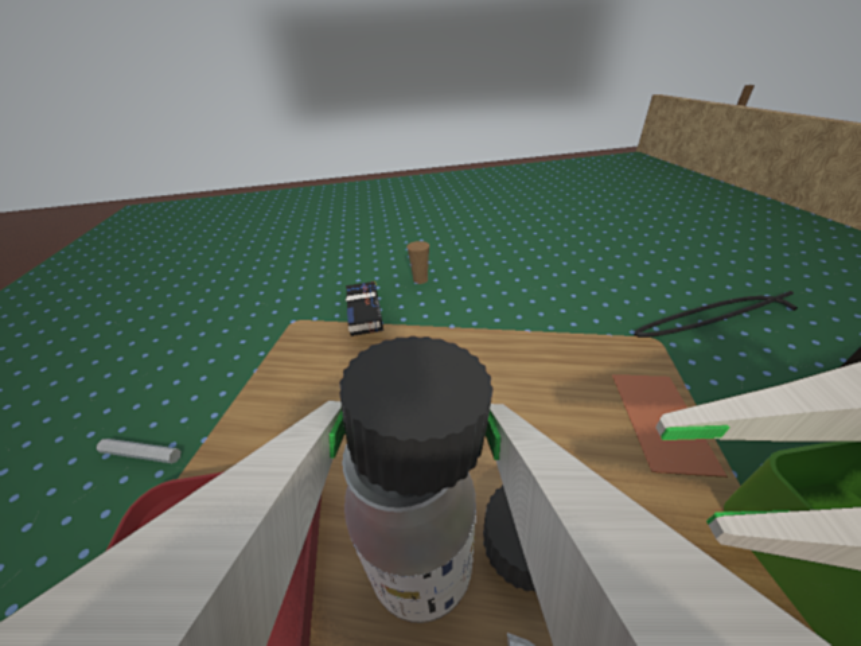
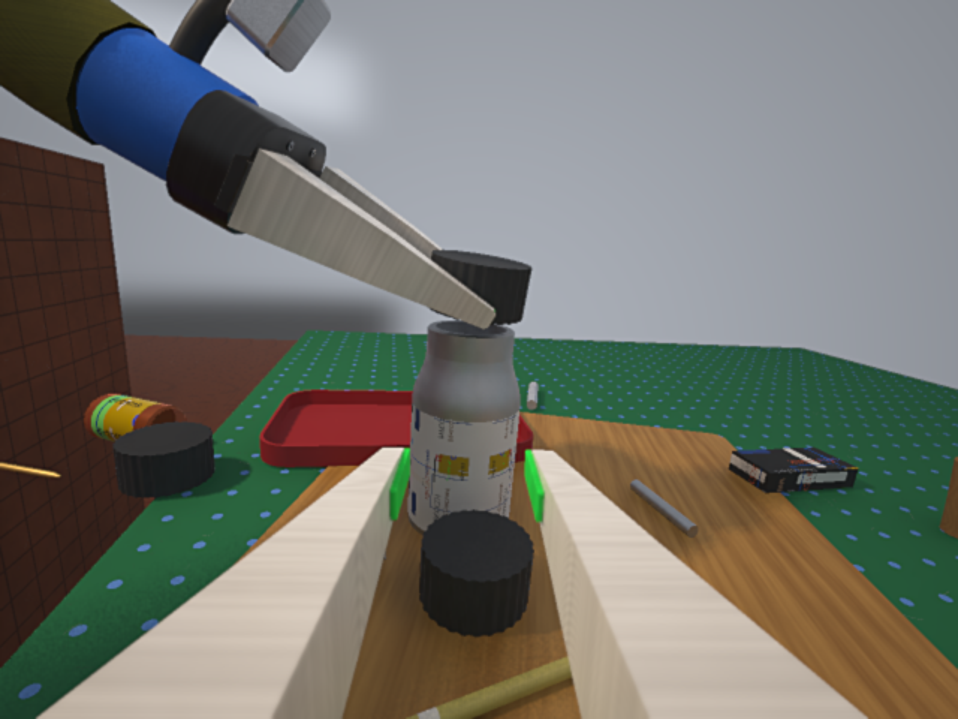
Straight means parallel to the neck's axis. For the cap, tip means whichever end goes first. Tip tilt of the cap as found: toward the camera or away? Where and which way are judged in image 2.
As found, the tip is tilted 5° away from the camera.
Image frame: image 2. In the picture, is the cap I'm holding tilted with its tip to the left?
Yes
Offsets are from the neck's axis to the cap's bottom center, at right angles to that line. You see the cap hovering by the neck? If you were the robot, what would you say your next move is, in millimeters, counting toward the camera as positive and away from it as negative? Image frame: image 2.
-6.8 mm
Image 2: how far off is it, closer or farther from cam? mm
closer, 6.8 mm
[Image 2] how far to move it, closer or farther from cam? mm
farther, 6.8 mm
